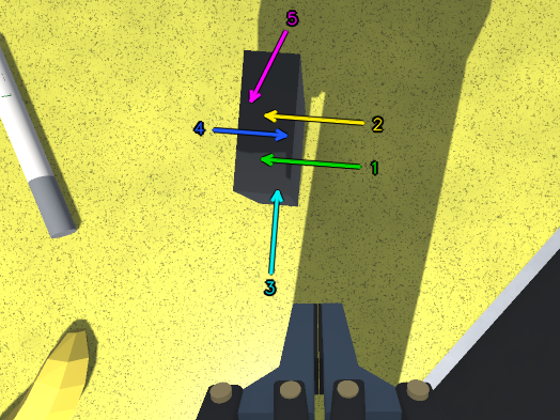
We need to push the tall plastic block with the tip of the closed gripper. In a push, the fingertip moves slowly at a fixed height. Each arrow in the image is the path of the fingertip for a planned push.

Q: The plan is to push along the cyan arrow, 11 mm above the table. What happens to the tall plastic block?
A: It slides along with almost no turn.
